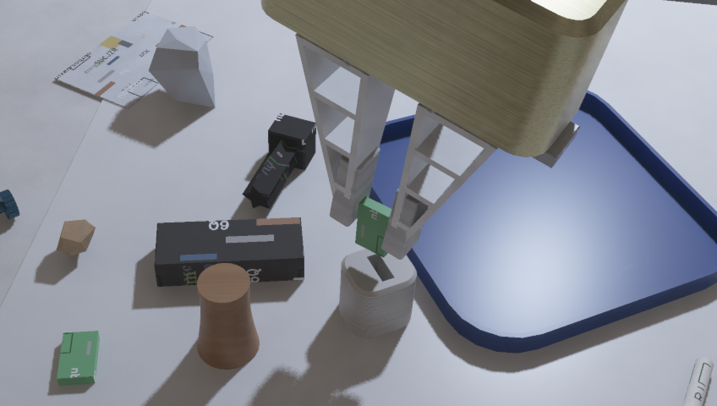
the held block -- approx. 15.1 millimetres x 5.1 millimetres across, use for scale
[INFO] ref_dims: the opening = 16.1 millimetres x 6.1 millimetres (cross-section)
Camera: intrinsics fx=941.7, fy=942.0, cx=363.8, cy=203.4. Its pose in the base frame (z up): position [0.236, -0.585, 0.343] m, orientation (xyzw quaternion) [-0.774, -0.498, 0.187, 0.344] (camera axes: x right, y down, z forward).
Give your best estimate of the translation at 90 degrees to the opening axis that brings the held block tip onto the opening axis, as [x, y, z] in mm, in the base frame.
[4.6, 2.4, 0.0]
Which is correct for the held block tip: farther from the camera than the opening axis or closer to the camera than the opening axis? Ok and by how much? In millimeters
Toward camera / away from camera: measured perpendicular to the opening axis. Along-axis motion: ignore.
2.8 mm farther
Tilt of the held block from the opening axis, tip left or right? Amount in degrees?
0.9 degrees left
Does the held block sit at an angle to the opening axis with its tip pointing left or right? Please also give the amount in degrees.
0.9 degrees left
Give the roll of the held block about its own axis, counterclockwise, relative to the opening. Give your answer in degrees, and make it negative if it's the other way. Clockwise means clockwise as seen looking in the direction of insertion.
31.3
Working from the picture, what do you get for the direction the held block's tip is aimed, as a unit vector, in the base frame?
[0.01, -0.02, -1.00]
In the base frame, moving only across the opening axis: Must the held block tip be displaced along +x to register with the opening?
Yes
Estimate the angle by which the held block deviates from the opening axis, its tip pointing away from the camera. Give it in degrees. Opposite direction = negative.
-0.9
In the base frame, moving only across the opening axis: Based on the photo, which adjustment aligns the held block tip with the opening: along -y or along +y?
+y
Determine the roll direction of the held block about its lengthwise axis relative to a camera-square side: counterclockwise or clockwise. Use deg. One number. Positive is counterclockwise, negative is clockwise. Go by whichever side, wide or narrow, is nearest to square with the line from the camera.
-28.1
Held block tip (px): (372, 247)
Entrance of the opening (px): (380, 267)
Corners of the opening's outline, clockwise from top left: (366, 256), (378, 253), (394, 277), (382, 281)
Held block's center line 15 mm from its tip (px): (375, 222)
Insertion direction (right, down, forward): [-0.05, 0.72, 0.69]
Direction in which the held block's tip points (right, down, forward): [-0.07, 0.73, 0.68]
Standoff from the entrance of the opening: 9.6 mm
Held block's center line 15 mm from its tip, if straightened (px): (374, 223)
